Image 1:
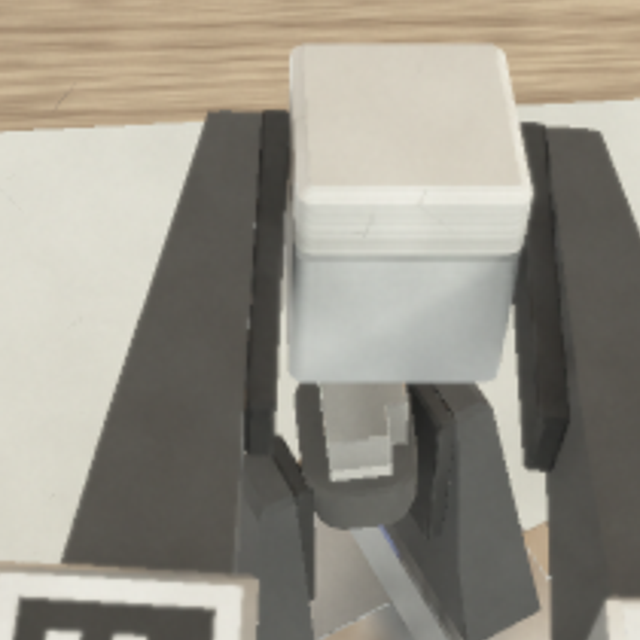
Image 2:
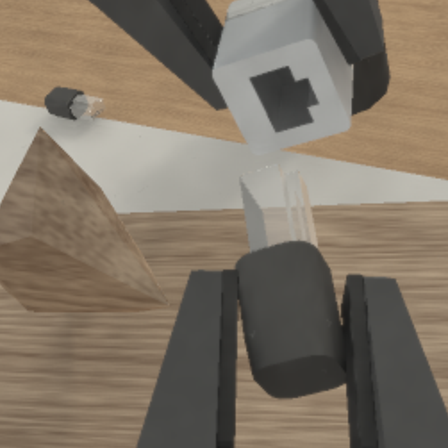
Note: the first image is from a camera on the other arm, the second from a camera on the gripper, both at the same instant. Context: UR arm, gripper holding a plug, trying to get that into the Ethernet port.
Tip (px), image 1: (351, 386)
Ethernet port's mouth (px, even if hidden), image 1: (386, 298)
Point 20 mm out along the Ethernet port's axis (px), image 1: (372, 425)
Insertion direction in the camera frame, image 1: [0.01, -0.74, -0.68]
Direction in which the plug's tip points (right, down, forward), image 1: [-0.09, -0.46, -0.89]
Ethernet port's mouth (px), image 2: (282, 100)
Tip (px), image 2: (270, 187)
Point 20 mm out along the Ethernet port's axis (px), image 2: (271, 172)
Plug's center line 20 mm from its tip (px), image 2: (287, 295)
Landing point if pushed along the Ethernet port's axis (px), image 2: (279, 120)
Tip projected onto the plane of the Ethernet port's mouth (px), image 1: (362, 267)

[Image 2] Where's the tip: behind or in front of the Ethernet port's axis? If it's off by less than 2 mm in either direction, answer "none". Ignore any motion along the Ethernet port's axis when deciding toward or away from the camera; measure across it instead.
Behind

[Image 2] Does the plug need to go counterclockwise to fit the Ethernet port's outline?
Yes

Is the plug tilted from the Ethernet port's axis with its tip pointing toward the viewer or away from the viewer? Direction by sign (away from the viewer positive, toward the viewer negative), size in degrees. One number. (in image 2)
-15

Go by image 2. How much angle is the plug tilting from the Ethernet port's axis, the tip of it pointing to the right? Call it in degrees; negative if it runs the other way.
-15

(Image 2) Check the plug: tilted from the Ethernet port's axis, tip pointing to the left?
Yes

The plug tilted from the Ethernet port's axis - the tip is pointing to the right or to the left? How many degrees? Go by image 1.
3° left

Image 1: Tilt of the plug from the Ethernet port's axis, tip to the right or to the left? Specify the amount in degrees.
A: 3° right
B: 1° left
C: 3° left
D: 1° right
C

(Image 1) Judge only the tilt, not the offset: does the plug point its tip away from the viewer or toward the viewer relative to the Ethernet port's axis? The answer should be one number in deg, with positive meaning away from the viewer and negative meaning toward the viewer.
-21
